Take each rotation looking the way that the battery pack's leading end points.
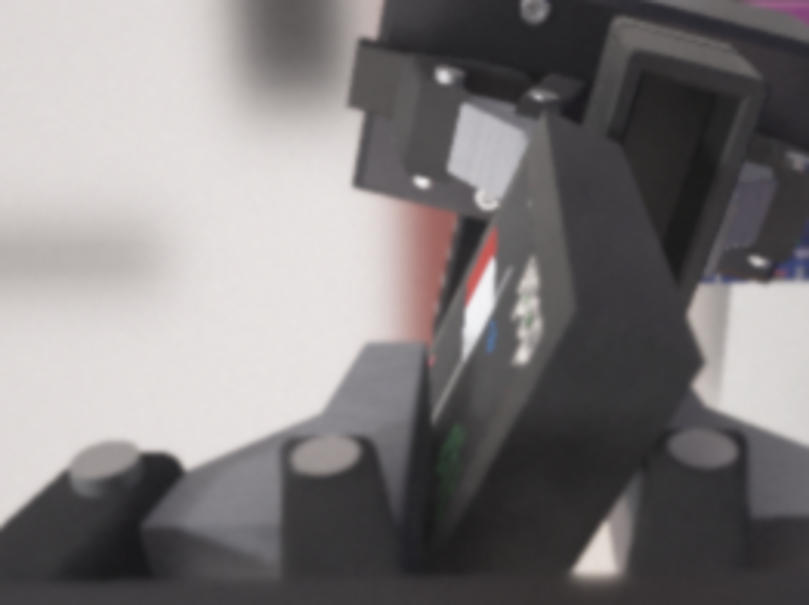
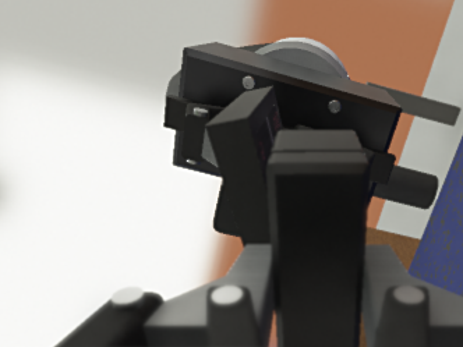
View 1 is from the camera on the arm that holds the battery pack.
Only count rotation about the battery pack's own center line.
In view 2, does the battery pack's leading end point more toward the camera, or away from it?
toward
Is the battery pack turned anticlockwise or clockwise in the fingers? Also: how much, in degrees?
clockwise, 26°
